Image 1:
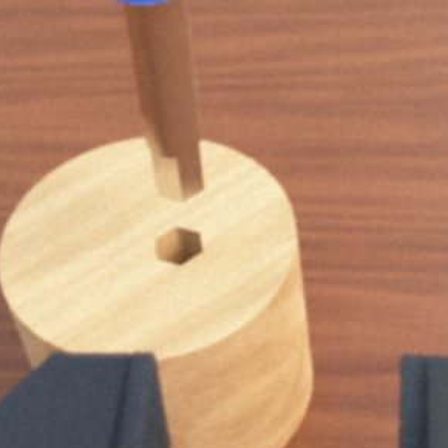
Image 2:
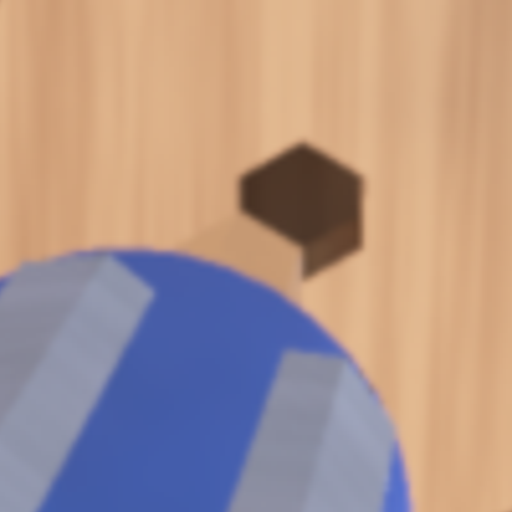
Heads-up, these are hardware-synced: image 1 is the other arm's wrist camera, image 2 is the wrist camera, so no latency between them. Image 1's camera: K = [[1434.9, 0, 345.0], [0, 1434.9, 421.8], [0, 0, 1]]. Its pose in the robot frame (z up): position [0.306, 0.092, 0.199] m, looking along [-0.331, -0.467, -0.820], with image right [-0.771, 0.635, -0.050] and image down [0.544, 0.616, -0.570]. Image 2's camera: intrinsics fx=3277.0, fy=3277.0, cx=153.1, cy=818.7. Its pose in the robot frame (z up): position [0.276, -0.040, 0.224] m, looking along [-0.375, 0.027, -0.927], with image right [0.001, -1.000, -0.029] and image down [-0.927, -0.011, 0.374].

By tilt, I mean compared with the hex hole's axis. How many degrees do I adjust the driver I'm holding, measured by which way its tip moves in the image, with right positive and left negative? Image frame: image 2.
-5°

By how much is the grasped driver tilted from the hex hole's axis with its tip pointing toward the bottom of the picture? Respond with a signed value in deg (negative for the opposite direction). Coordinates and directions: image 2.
0

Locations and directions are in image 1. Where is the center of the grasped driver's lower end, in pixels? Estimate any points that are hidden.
(179, 184)

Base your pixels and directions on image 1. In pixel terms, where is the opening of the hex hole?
(178, 245)

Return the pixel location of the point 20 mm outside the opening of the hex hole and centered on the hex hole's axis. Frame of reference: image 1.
(157, 150)

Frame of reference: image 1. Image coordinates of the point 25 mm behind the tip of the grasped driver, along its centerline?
(162, 56)

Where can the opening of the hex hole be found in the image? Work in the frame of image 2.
(301, 212)

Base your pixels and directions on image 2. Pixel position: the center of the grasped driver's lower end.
(239, 281)

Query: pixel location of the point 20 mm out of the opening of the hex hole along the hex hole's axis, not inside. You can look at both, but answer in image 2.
(306, 290)

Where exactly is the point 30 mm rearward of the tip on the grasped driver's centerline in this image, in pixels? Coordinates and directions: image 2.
(173, 430)

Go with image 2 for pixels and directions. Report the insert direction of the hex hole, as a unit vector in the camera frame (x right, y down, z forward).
[0.03, -0.37, 0.93]

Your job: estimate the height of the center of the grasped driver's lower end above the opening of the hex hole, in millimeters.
15.6 mm

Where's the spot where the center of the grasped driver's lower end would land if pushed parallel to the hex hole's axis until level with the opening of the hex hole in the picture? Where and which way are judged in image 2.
(240, 221)

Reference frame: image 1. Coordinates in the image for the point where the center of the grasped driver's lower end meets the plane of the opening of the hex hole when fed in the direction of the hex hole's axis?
(194, 256)
